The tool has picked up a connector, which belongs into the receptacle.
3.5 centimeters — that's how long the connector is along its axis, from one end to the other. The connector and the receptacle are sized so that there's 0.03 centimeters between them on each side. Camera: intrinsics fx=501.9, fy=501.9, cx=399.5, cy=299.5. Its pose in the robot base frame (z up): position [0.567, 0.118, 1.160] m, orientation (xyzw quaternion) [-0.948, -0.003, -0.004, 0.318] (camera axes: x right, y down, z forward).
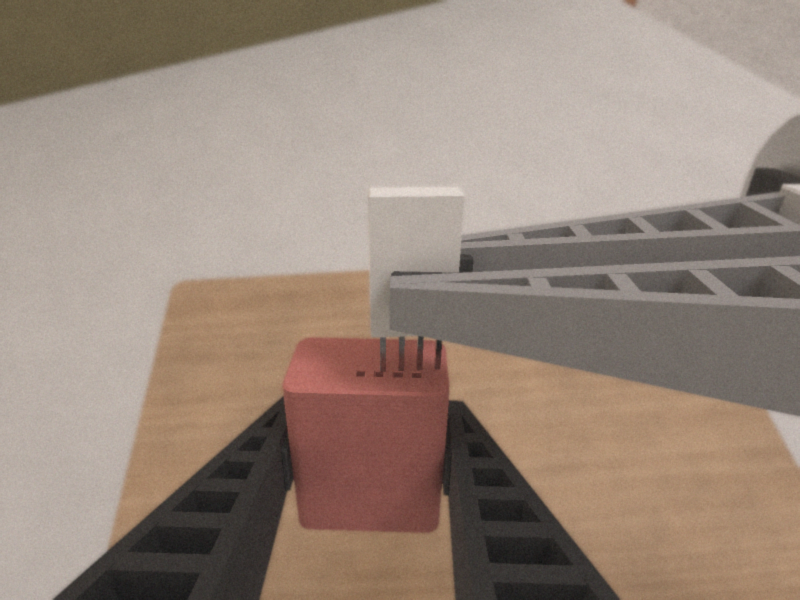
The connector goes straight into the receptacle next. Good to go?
No. Twist the connector 6 degrees clockwise, as seen from its rear end. Move the connector 4.1 mm left and 1.5 mm to the near side. Then slide it straight in.
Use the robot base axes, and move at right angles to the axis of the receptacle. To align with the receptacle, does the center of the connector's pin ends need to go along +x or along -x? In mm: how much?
-x, 4.2 mm
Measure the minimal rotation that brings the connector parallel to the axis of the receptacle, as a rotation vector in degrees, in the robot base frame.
[0, 0, 0]
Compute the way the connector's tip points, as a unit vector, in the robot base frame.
[-0.01, -0.42, -0.91]
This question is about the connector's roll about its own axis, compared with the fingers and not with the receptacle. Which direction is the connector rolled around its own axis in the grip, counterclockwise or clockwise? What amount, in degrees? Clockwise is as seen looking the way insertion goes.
counterclockwise, 6 degrees
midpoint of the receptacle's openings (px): (388, 373)
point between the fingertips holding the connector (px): (391, 283)
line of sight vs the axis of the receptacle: 53 degrees
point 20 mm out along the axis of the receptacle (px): (388, 278)
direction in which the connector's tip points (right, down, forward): [-0.02, 0.88, 0.47]
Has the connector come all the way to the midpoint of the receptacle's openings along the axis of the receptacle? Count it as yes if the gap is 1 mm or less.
yes
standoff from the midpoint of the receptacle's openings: 0.1 mm
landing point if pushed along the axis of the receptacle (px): (410, 369)
